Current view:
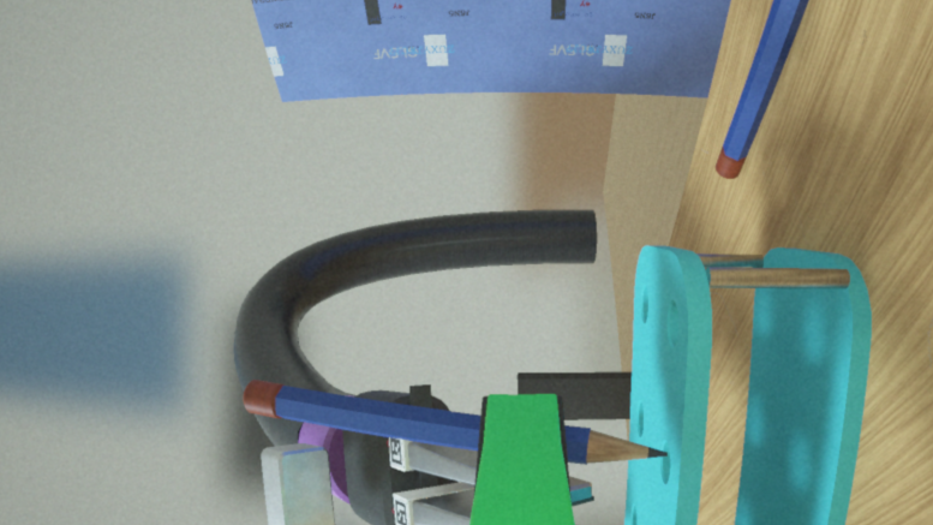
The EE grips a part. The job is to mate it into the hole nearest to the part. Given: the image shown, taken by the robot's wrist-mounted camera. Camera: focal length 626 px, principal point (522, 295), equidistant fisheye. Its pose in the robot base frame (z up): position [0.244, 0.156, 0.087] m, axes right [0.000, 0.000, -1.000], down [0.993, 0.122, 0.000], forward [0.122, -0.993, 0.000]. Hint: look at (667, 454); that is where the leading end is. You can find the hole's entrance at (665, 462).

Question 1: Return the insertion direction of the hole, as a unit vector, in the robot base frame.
[0.00, 0.00, -1.00]

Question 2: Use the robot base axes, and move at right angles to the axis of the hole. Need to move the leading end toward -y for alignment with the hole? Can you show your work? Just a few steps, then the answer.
Move toward the bottom of the picture ≈ 2.0 mm, along [0.93, 0.38, 0.00]
Move away from the viewer ≈ 4.2 mm, along [0.38, -0.93, 0.00]
y: 2.0 × 0.38 + 4.2 × -0.93 = -3.1 mm
Answer: yes

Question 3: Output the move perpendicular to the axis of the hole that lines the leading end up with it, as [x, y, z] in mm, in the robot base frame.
[3.4, -3.1, 0.0]

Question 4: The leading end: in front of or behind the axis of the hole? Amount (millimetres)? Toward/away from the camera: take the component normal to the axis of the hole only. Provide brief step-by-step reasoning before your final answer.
Leading end at (667, 454), hole at (665, 462)
Gap along the axis ≈ 0.3 mm
Pushed straight in, it lands at (668, 454)
Its miss has a component of 3.6 px toward the viewer
Scale that way ≈ 0.86 px/mm
Offset = 3.6 / 0.86 = 4.2 mm
Answer: 4.2 mm in front

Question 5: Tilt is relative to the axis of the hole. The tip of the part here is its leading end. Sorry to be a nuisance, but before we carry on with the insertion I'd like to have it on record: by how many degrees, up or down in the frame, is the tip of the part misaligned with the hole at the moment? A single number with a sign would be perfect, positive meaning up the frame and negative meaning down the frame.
-7°

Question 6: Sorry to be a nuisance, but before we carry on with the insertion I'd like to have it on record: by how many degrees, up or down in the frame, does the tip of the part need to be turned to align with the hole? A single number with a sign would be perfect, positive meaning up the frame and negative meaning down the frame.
+7°

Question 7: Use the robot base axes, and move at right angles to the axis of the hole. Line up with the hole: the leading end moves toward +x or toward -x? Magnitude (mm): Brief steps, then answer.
Move toward the bottom of the picture ≈ 2.0 mm, along [0.93, 0.38, 0.00]
Move away from the viewer ≈ 4.2 mm, along [0.38, -0.93, 0.00]
x: 2.0 × 0.93 + 4.2 × 0.38 = 3.5 mm
Answer: 3.5 mm +x

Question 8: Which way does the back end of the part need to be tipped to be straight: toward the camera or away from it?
The back end needs to be tipped toward the camera.

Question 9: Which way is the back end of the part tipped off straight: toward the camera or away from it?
The back end is tipped away from the camera.

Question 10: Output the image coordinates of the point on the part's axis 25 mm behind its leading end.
(571, 444)

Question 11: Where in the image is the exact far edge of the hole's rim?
(660, 462)

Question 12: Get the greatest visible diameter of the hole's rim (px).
41

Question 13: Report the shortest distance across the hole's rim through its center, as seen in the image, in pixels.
9

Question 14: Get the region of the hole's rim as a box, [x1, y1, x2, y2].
[660, 441, 669, 482]

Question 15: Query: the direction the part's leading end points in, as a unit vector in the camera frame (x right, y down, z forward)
[0.98, 0.08, -0.19]

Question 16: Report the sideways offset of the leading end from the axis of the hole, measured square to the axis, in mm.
4.6
